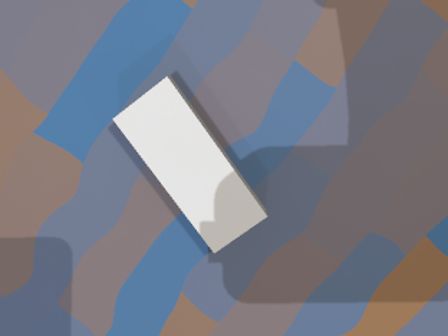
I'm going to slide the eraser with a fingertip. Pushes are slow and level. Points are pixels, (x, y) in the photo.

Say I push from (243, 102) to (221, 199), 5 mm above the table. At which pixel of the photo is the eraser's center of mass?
(192, 166)

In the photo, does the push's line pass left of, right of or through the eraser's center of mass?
Right of it

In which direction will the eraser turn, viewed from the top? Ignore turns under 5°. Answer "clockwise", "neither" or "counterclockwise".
clockwise
